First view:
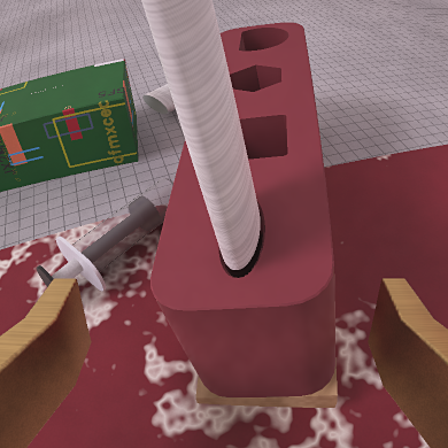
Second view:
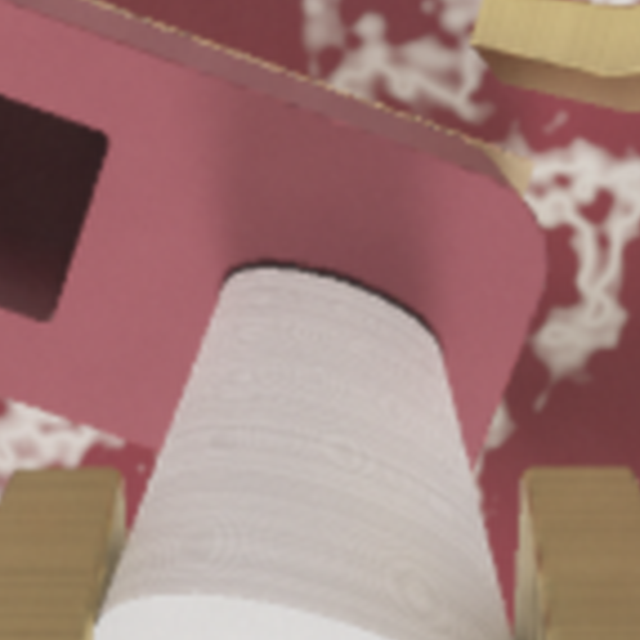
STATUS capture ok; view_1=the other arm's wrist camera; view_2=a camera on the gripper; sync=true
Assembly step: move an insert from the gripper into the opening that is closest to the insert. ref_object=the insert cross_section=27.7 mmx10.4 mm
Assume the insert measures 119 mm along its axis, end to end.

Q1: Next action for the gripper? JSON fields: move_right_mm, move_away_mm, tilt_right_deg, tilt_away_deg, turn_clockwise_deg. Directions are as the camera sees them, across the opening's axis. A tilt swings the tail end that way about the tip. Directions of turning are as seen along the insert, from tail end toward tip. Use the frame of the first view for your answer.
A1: {"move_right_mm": 0.1, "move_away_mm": 0.2, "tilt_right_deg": 0, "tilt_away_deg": 0, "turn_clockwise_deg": 0}
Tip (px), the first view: x=240, y=228
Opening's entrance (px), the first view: x=241, y=233
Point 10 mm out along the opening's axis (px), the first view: x=234, y=205
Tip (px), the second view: x=332, y=324
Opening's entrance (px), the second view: x=331, y=320
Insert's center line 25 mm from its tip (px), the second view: x=331, y=367
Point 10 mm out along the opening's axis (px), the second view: x=330, y=335
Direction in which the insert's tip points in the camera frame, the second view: [0.00, -0.26, 0.97]
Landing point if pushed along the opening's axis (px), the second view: x=332, y=321
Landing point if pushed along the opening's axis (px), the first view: x=241, y=234
